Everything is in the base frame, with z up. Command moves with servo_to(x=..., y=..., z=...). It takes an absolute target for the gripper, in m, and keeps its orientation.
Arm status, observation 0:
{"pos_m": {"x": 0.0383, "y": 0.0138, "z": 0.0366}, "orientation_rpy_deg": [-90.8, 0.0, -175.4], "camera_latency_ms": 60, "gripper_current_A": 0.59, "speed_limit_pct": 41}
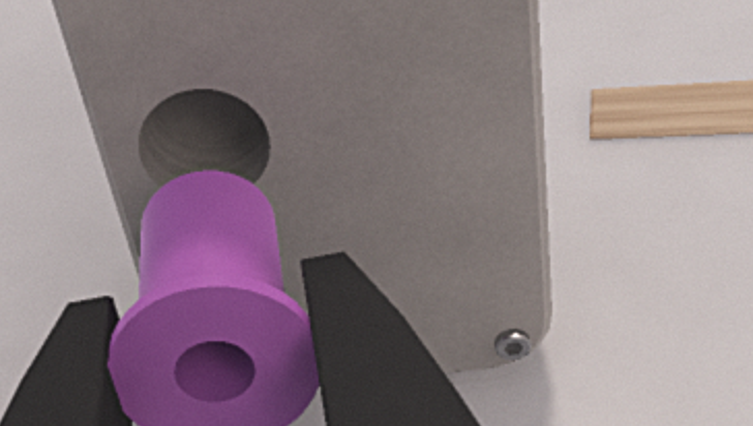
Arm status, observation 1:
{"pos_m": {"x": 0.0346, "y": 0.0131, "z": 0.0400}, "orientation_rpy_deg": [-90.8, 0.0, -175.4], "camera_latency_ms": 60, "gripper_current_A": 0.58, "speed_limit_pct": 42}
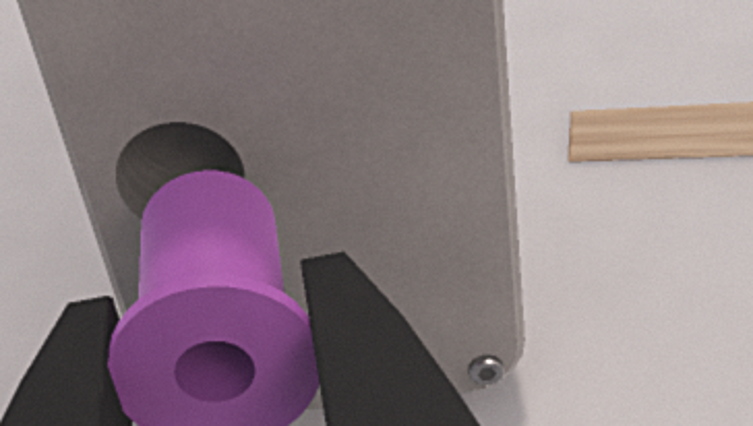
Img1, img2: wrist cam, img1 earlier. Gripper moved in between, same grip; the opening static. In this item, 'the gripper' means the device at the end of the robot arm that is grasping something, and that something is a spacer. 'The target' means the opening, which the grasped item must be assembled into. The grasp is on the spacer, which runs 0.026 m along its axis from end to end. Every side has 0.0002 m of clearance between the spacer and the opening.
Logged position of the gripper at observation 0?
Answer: {"x": 0.0383, "y": 0.0138, "z": 0.0366}
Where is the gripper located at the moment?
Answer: {"x": 0.0346, "y": 0.0131, "z": 0.0400}
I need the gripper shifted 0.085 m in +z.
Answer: servo_to(x=0.0346, y=0.0131, z=0.1250)
